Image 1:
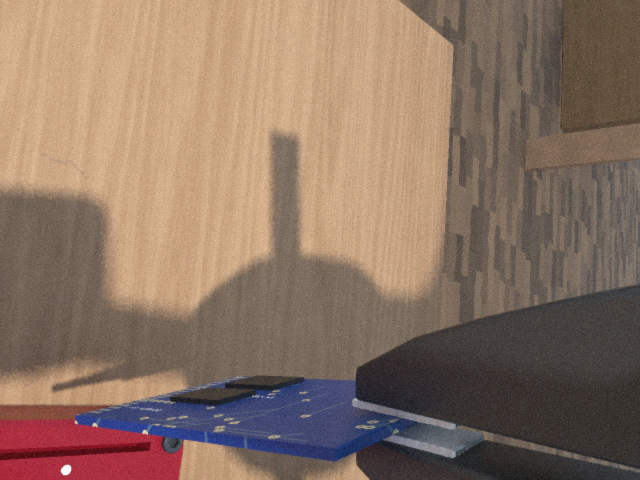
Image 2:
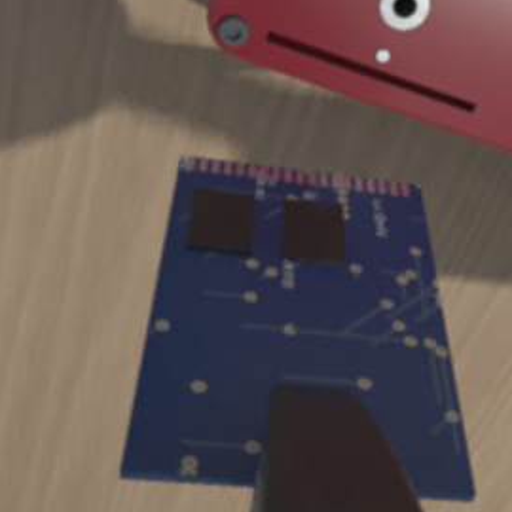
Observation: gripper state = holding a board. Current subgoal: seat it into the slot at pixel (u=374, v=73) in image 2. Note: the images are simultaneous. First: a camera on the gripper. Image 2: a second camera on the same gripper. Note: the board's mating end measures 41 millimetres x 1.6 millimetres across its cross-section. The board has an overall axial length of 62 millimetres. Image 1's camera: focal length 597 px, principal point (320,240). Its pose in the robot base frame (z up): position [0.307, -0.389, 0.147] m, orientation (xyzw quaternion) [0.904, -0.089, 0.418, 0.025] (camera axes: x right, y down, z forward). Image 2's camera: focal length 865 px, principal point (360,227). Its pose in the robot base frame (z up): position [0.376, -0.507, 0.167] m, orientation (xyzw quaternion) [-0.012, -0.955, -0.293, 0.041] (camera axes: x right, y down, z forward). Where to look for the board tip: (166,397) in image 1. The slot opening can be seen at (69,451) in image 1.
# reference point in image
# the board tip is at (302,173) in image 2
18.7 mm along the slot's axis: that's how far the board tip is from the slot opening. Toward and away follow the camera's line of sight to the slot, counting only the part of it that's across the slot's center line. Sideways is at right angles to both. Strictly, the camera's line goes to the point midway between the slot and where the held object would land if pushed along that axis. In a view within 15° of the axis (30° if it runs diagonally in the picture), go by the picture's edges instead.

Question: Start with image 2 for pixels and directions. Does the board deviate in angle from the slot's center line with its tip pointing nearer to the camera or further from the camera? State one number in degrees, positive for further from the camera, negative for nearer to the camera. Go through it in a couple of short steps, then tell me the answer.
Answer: Tip at (302,173)
30 mm back along its center line: (302,295)
If it were straight, that would be at (308,280)
The difference has a component of 13.8 px further from the camera
At about 5.58 px/mm, that's 13.8 / 5.58 = 2.5 mm
Its back end leans asin(2.5 / 30) = 5° that way, so its tip points nearer to the camera
Answer: -5
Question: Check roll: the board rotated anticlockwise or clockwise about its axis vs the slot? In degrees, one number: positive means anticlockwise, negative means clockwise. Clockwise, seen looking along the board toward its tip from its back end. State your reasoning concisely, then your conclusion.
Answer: Across its tip, its midline runs from (181,158) to (418,187)
Matched to the slot, that would run from (185,137) to (410,206)
So it's rolled about 12° anticlockwise
Answer: +12
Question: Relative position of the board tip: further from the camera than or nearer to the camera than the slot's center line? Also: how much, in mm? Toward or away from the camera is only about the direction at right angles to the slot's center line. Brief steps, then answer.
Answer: Image 2: tip at (302,173), slot at (374,73)
Image 1: tip at (166,397), slot at (69,451)
Let g be the gap along the axis, d the offset away from image 2's camera, and s the offset to the right in image 2
s ≈ -15.1 mm
In image 2 it looks 13.2 mm out along the axis: 0.42 g + 0.9 d + 0.1 s = 13.2
In image 1 it looks 12.6 mm out along the axis: 0.51 g - 0.66 d - 0.54 s = 12.6
Solving: g = 18.6 mm, d = 7.7 mm
Answer: 7.7 mm further
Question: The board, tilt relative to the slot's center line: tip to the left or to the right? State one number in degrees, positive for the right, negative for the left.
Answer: +2
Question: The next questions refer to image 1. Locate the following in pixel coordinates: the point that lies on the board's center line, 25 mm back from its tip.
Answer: (247,403)
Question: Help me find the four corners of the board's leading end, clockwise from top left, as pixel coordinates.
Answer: (75,414), (237,376), (238,383), (75,423)
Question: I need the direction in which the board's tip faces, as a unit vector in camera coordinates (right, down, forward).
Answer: [-0.77, 0.12, 0.63]
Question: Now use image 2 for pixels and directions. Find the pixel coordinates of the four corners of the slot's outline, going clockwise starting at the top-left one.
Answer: (268,30), (477,104), (472,113), (264,40)
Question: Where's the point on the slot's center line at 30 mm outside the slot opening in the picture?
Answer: (394,153)
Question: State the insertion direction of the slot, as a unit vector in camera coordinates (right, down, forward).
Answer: [-0.09, -0.56, 0.83]
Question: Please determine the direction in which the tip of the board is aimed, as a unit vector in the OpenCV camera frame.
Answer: [-0.05, -0.63, 0.78]
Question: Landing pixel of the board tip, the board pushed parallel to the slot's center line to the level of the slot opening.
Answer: (299,122)
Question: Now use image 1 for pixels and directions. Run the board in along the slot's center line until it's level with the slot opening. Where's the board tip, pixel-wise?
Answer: (118,385)
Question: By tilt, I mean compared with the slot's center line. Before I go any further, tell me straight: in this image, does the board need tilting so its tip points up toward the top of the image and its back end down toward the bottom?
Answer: Yes
